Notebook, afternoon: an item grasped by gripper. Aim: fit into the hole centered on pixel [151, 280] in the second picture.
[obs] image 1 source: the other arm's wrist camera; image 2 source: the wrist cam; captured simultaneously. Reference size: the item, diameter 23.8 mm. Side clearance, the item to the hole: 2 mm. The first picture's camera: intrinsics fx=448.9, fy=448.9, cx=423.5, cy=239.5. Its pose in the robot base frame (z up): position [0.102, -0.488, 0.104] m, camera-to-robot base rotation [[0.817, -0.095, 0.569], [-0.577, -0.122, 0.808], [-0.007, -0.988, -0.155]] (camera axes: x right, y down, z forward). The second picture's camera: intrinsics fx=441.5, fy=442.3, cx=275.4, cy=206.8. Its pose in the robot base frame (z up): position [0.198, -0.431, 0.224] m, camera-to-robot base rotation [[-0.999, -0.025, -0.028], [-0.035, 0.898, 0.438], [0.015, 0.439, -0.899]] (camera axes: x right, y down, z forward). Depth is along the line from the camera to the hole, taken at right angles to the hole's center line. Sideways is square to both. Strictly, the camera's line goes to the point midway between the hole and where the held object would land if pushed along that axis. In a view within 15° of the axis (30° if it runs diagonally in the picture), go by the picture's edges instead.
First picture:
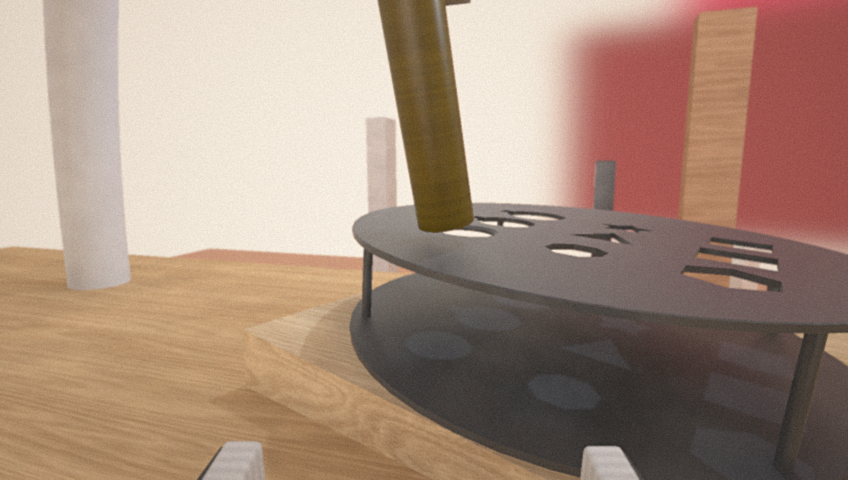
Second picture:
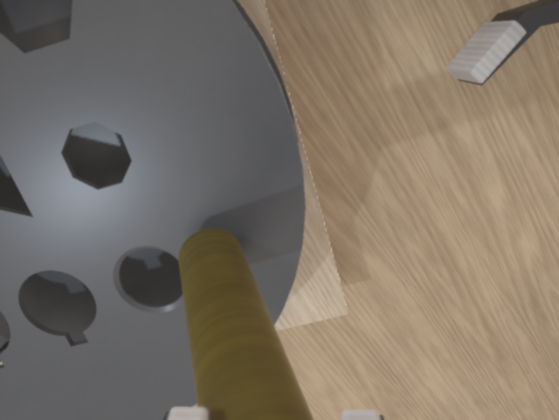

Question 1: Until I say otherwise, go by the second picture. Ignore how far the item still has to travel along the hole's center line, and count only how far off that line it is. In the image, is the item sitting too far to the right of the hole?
Yes
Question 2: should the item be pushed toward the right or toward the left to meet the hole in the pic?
toward the left
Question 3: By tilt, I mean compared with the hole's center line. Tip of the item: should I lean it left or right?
Right.
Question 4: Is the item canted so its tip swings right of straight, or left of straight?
Left
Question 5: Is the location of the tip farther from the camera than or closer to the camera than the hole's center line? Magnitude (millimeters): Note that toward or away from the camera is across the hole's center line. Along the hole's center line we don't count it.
Closer, 24 mm
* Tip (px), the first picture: (445, 222)
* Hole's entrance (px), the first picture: (466, 230)
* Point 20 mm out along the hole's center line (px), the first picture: (469, 188)
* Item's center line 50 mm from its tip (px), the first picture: (426, 99)
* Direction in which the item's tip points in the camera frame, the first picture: [0.16, 0.92, 0.35]
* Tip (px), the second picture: (210, 257)
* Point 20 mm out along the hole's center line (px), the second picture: (137, 309)
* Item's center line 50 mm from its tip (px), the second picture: (233, 341)
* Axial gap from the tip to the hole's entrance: 8 mm
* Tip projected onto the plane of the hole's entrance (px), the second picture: (213, 247)
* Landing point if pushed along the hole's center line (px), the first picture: (444, 240)
